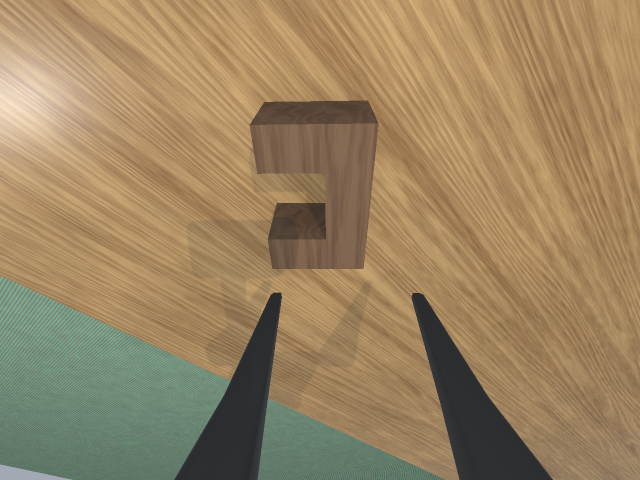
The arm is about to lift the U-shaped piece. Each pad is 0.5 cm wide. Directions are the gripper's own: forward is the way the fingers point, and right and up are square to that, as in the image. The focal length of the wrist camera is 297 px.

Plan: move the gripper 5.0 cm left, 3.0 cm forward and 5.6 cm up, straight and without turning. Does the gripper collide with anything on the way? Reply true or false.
true

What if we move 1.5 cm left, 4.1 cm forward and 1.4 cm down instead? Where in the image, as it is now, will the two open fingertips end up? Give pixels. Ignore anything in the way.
(267, 258) and (367, 258)

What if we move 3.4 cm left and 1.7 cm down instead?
(217, 317) and (337, 318)
